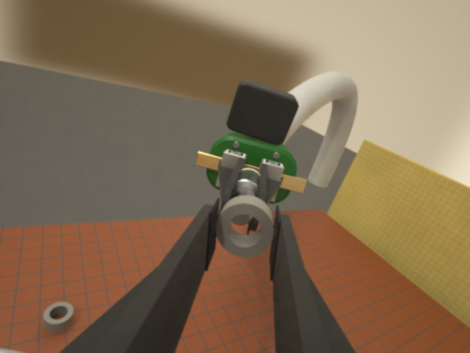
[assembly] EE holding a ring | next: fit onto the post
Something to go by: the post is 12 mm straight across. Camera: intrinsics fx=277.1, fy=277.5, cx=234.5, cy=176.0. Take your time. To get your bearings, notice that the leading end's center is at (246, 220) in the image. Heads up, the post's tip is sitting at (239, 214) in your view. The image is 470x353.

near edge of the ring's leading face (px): (251, 195)
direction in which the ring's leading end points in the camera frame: [0.11, -0.22, 0.97]
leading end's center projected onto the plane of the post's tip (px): (247, 212)
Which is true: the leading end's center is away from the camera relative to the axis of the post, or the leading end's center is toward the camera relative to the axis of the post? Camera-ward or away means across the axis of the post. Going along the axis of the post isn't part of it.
toward
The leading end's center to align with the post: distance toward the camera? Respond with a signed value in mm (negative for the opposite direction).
-1.9
